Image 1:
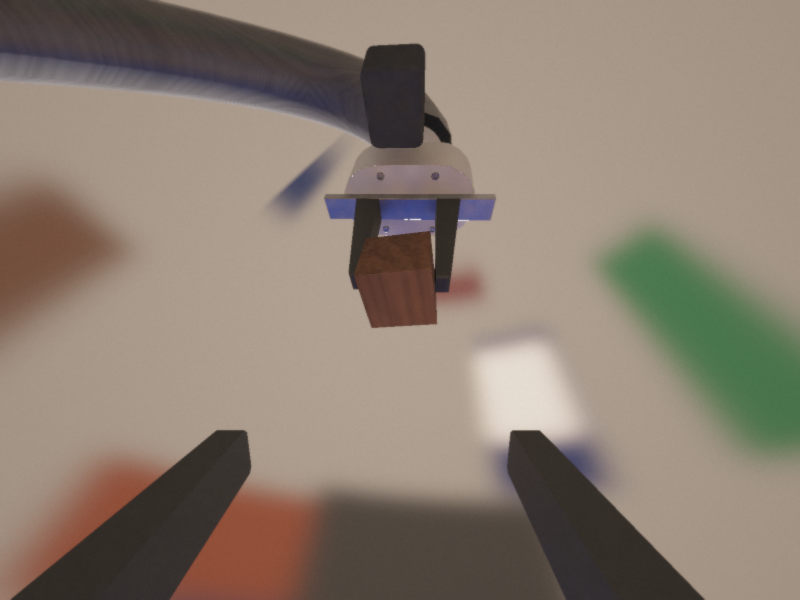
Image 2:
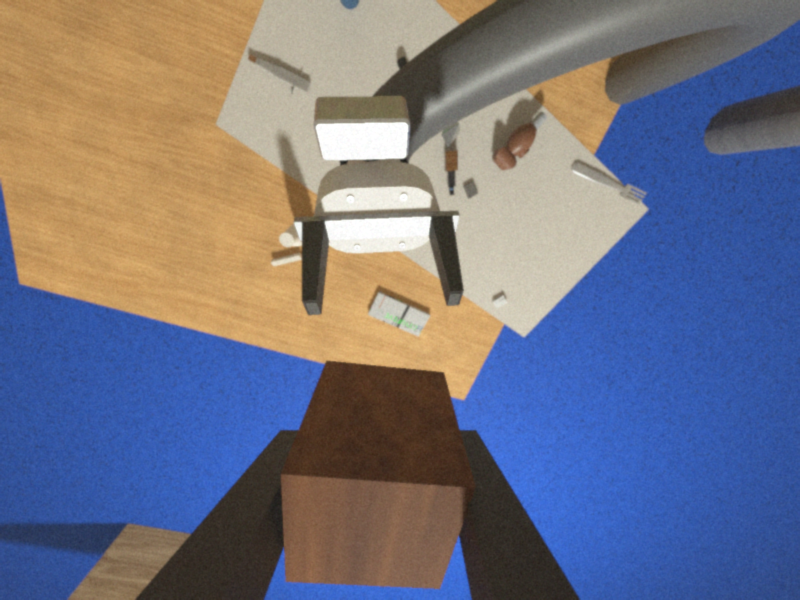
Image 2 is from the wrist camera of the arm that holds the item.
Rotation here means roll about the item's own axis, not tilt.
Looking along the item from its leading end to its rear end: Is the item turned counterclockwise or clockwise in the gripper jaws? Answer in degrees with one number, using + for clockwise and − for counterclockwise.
-8
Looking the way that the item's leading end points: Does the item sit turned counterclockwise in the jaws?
No
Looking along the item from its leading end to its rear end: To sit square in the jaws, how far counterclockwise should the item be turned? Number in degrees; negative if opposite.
-8
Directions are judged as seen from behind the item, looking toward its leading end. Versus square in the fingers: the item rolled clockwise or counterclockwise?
Clockwise
